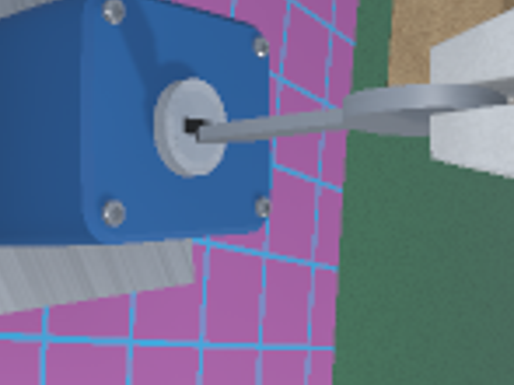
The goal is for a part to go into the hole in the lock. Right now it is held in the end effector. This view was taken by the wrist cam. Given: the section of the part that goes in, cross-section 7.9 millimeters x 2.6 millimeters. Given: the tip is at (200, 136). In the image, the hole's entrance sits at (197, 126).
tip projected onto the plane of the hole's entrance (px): (195, 137)
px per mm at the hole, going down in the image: 5.2
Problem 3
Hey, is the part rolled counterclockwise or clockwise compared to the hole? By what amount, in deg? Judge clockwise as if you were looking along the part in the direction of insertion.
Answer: Hard to tell from this view: somewhere between 15° clockwise and 16° counterclockwise. I'd look again from closer, or from another side.
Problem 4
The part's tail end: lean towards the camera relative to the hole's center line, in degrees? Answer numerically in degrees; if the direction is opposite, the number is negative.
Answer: -1
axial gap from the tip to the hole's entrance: 1.3 mm
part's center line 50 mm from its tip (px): (447, 110)
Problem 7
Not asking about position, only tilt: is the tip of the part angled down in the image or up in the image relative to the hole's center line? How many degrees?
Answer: down, 1°
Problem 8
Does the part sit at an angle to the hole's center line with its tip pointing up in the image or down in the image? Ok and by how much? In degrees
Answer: down, 1°
